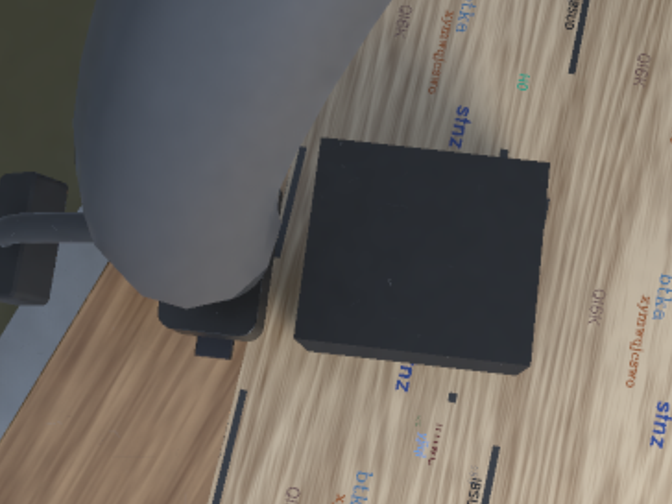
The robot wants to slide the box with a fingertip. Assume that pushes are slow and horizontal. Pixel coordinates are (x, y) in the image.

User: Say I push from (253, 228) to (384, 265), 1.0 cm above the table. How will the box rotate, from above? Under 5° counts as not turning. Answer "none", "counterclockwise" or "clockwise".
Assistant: none
